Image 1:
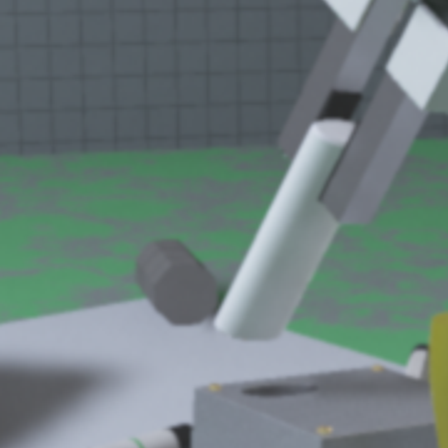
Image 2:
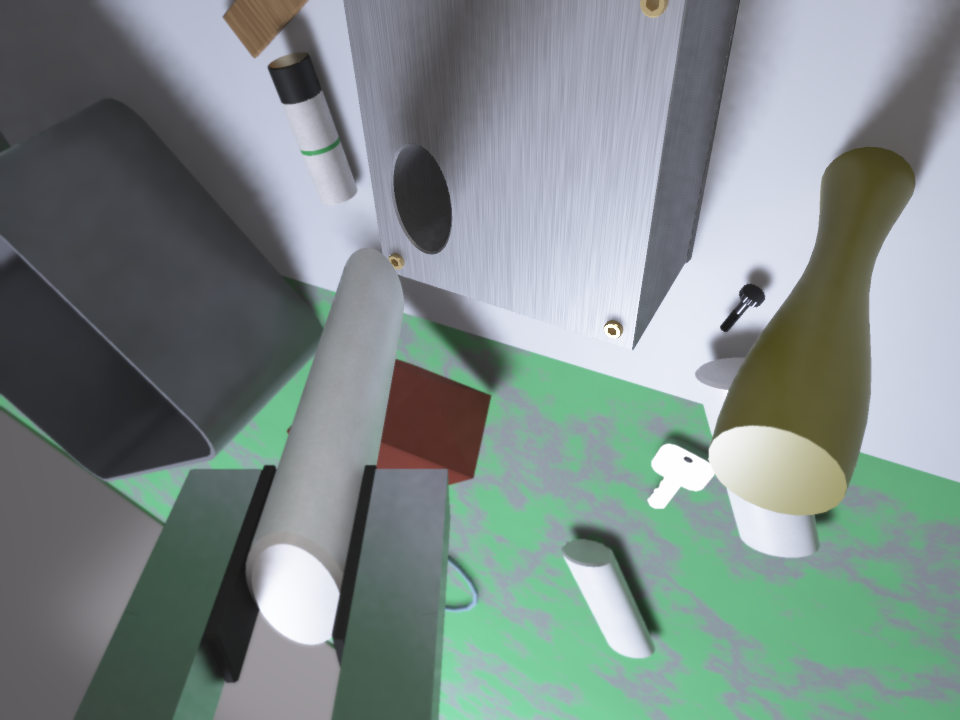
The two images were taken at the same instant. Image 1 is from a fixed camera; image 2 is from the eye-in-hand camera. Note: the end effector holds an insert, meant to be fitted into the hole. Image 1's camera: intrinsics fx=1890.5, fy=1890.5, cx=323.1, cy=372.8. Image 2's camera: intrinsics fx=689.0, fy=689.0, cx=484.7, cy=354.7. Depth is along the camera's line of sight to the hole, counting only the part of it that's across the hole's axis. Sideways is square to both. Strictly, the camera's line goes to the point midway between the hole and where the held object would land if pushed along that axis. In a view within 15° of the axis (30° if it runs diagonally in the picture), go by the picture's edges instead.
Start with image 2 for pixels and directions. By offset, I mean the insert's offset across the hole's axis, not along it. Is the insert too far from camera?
Yes

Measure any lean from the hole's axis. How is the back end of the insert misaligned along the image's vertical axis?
Tilted down

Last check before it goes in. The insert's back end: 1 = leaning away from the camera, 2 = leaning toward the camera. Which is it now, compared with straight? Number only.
2

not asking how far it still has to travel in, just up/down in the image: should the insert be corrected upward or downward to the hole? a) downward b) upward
b
